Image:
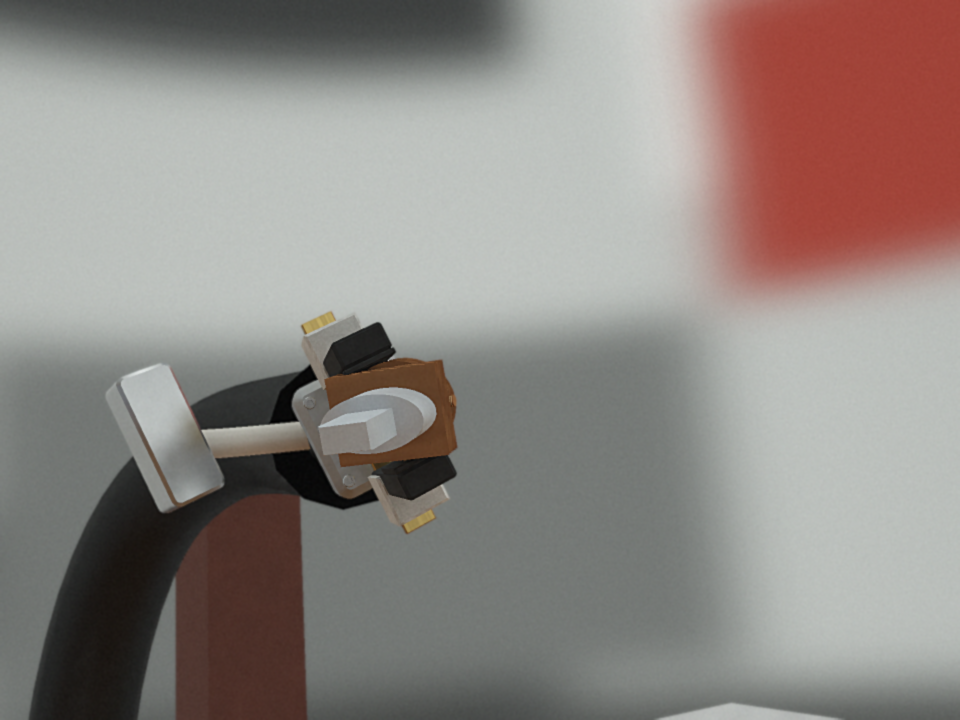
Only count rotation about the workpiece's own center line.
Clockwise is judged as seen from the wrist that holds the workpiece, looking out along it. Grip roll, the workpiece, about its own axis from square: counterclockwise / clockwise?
counterclockwise
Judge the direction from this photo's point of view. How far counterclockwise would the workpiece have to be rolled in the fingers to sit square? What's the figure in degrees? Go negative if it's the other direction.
18
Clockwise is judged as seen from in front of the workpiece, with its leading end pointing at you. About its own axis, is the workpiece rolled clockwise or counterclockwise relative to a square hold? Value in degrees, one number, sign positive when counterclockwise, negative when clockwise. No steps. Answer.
-18
